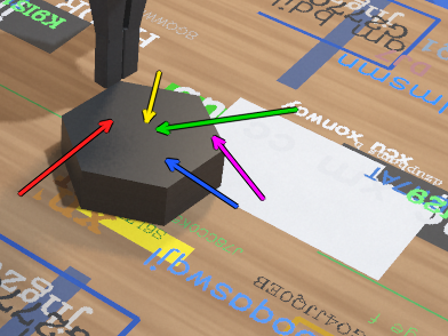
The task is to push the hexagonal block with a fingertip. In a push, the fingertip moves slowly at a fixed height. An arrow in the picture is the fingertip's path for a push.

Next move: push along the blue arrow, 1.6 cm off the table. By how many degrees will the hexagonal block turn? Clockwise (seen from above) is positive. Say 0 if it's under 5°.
0
